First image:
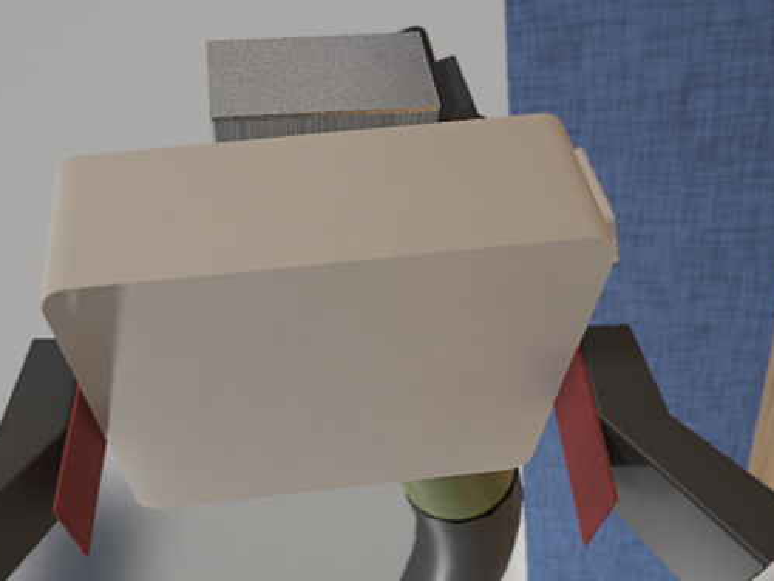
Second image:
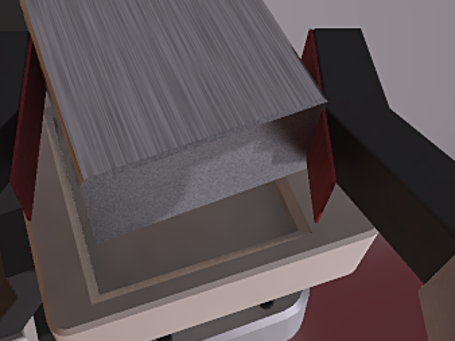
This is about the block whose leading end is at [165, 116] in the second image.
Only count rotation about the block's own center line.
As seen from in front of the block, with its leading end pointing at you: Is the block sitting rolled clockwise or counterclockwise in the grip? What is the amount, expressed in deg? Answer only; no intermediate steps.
21° clockwise
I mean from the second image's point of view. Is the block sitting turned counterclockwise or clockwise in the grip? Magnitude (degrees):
21° counterclockwise
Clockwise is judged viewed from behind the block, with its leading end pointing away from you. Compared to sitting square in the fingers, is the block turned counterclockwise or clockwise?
Counterclockwise
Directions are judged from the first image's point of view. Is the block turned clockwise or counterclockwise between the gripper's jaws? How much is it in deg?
21° clockwise
